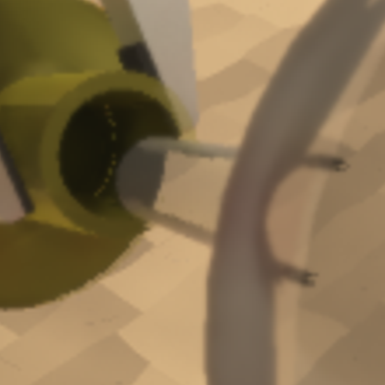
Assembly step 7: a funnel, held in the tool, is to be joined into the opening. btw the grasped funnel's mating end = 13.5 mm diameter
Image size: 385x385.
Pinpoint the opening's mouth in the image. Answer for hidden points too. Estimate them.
[122, 153]
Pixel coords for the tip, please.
[155, 178]
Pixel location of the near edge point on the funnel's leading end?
[116, 174]
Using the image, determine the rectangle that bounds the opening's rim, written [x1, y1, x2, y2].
[58, 88, 181, 219]
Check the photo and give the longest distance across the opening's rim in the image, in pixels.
131 px
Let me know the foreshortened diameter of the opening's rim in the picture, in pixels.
122 px
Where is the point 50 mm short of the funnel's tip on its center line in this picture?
[366, 232]
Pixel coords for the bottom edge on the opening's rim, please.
[113, 219]
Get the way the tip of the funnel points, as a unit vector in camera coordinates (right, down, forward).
[-0.57, -0.01, 0.82]
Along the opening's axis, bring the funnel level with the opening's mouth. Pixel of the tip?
[152, 178]
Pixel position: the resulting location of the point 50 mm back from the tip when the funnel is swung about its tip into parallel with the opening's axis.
[363, 205]
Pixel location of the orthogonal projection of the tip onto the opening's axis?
[124, 154]
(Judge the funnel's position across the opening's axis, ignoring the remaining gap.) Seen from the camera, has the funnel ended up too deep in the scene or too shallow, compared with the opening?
Too deep
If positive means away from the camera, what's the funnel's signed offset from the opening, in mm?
+5 mm
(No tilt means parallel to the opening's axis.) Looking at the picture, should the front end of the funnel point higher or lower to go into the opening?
lower
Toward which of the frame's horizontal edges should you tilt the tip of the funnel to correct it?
Toward the bottom edge
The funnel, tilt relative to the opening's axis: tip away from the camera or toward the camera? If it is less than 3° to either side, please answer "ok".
ok
